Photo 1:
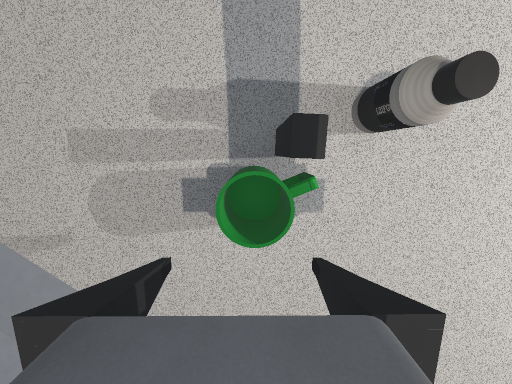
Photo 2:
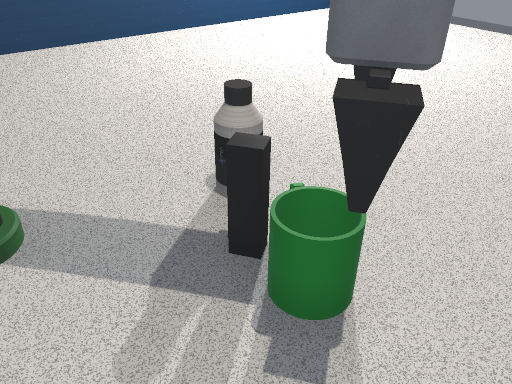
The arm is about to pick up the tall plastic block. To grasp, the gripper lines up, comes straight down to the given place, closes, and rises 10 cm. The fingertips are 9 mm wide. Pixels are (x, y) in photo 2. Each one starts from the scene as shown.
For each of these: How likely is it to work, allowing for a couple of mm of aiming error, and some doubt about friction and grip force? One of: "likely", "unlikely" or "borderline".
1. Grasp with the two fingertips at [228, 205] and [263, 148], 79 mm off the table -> likely
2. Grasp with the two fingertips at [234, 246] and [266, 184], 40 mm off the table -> likely
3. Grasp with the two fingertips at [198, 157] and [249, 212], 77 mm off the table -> unlikely
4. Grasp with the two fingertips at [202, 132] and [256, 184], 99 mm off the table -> unlikely
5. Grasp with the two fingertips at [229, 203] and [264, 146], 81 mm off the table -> likely
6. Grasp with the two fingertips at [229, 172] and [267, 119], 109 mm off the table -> borderline
